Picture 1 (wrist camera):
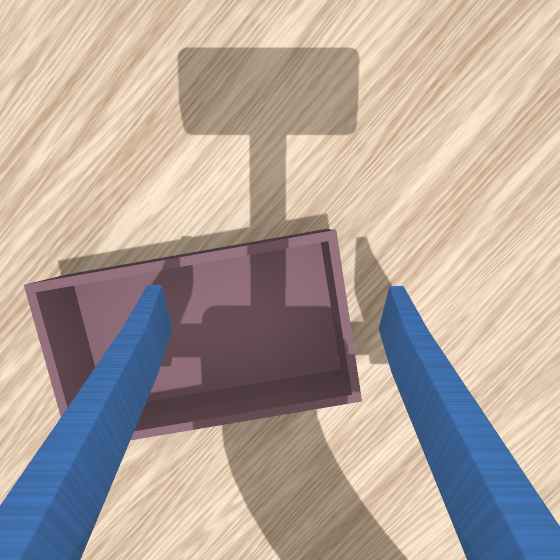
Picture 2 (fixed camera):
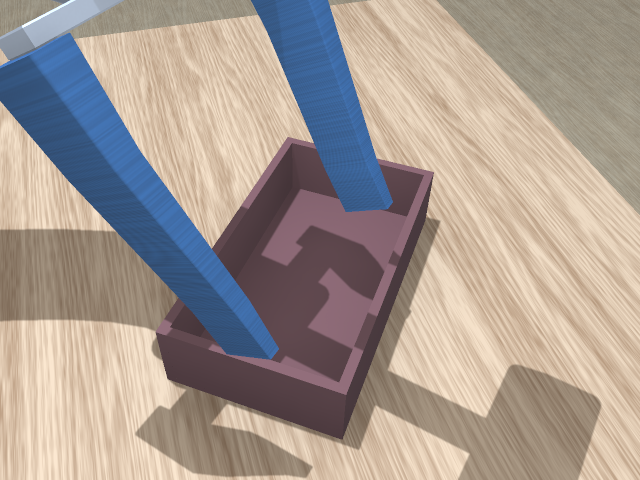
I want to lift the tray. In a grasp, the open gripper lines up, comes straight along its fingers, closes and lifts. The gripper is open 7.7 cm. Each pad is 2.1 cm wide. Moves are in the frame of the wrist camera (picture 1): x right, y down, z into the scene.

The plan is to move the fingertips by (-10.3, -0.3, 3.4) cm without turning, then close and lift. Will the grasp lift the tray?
Yes.

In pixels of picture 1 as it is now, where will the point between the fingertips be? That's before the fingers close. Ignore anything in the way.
(45, 296)

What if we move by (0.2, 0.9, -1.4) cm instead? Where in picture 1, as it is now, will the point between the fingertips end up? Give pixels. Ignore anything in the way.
(281, 340)

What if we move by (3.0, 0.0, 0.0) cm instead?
(360, 308)

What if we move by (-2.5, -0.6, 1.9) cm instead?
(214, 290)

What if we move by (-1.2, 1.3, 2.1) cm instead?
(246, 337)
